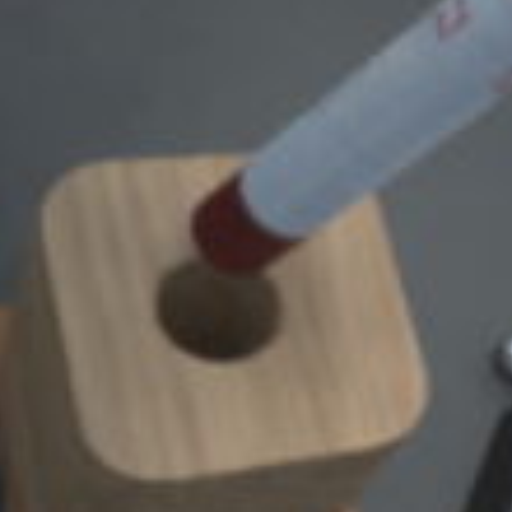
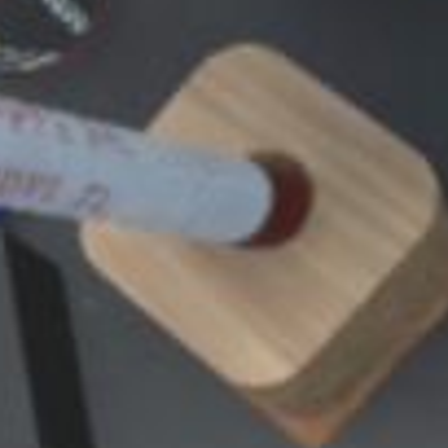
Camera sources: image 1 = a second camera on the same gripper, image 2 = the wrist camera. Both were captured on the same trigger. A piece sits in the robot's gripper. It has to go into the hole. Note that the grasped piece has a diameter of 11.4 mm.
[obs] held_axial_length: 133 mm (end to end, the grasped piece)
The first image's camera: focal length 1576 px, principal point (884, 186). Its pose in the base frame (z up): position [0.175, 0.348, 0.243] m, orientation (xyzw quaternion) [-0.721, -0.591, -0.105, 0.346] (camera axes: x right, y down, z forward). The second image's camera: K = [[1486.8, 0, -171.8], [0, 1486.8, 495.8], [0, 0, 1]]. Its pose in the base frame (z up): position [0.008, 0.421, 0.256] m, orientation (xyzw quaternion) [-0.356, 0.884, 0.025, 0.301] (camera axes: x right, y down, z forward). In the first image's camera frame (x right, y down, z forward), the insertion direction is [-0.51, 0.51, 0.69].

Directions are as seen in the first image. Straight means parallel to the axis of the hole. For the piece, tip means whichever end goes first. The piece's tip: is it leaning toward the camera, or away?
toward
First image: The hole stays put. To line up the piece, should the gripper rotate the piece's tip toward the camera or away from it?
Rotate the tip 3° away from the camera.
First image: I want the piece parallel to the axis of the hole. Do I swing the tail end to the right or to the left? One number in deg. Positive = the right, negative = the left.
-16
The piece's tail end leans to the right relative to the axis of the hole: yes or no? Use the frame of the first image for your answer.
yes
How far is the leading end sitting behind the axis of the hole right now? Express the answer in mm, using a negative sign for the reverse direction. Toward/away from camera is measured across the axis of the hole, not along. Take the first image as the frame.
+5
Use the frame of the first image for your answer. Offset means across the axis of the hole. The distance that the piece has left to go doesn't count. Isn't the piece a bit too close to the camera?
No
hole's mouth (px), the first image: (220, 306)
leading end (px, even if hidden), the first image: (230, 237)
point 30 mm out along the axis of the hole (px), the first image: (279, 185)
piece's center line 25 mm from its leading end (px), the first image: (341, 151)
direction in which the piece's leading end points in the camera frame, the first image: [-0.73, 0.41, 0.54]
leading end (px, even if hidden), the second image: (274, 209)
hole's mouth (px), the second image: (261, 199)
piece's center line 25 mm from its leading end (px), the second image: (189, 191)
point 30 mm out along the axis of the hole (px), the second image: (215, 142)
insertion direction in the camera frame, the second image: [0.46, 0.07, 0.88]
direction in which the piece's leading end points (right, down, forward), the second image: [0.67, -0.05, 0.74]
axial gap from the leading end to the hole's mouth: 8 mm
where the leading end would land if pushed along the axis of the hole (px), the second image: (285, 222)
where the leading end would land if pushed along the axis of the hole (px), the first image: (215, 269)
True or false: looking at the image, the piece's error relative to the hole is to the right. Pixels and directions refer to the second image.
True
